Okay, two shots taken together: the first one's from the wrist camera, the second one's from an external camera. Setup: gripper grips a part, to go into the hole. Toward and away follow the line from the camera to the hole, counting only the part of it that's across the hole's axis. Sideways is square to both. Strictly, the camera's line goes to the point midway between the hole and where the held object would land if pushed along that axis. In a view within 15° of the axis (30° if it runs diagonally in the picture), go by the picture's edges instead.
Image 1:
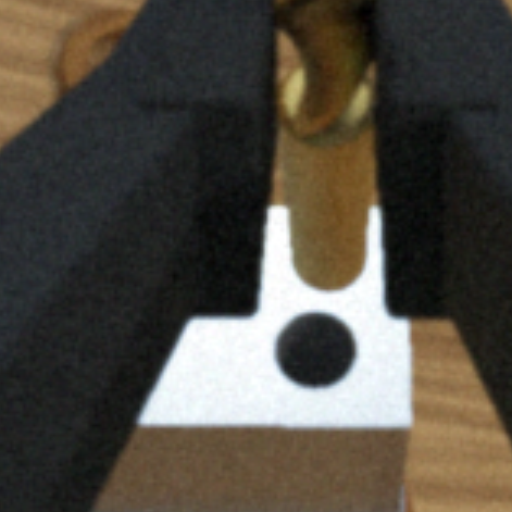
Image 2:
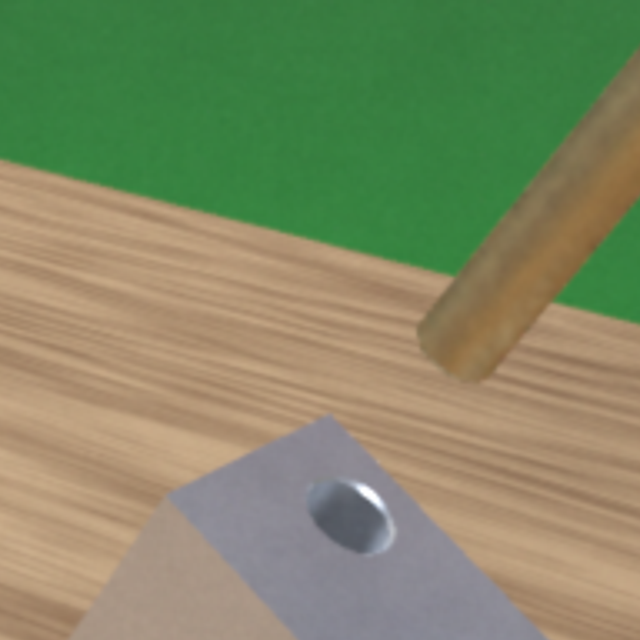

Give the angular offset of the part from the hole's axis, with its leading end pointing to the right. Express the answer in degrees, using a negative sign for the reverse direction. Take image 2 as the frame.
-3

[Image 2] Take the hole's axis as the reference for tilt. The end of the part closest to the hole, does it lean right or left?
It leans left.

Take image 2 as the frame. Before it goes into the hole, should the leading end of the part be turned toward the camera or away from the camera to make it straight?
away
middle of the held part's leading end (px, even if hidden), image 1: [329, 257]
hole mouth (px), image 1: [315, 349]
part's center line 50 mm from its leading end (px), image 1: [326, 92]
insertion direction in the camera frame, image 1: [-0.01, 0.62, 0.78]
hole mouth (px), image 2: [350, 514]
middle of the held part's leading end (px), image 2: [448, 356]
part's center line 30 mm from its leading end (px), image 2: [596, 175]
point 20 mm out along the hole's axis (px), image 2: [426, 411]
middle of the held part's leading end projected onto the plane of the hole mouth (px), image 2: [340, 503]
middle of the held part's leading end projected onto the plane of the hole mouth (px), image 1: [328, 349]
